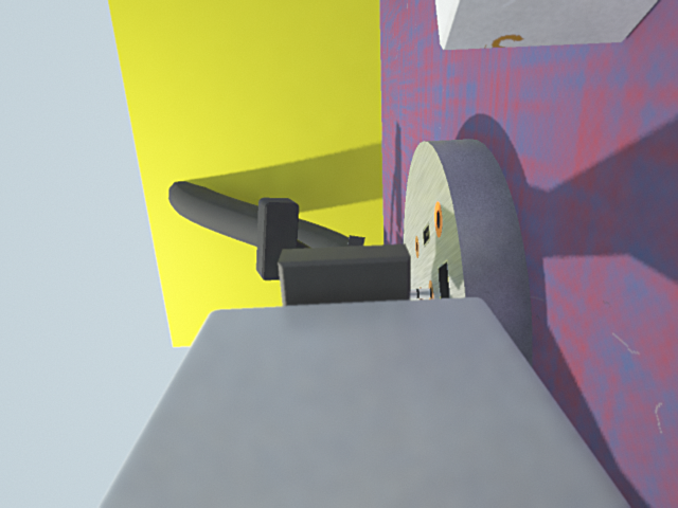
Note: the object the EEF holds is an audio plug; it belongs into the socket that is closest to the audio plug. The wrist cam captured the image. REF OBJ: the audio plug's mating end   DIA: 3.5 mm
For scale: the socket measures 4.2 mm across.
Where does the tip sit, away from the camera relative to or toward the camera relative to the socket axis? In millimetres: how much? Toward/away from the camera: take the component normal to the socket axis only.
0 mm
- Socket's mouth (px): (431, 293)
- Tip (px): (430, 292)
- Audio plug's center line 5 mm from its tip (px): (416, 293)
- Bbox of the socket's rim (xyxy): [429, 287, 432, 299]
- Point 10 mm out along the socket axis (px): (402, 294)
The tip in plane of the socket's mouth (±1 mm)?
Yes
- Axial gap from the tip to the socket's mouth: 0 mm
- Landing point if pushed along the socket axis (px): (431, 292)
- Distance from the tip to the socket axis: 0 mm
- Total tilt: 0 degrees
